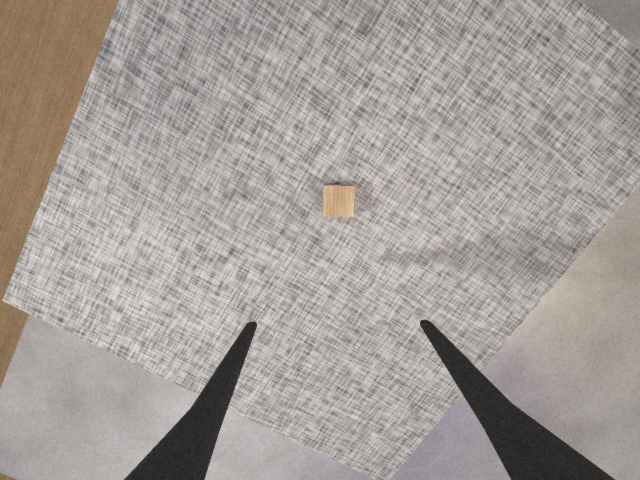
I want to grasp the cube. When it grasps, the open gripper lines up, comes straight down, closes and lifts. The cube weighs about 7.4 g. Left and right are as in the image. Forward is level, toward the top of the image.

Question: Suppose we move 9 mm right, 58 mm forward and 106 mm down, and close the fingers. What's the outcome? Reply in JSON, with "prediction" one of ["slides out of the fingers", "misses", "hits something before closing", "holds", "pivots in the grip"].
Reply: {"prediction": "holds"}

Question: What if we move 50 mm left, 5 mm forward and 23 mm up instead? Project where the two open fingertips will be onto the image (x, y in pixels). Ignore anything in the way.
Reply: (122, 343) and (318, 341)

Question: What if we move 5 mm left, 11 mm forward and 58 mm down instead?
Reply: (265, 266) and (383, 265)

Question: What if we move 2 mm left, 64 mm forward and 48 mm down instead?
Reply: (264, 189) and (397, 188)

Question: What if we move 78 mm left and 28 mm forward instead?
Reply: (88, 271) and (260, 270)
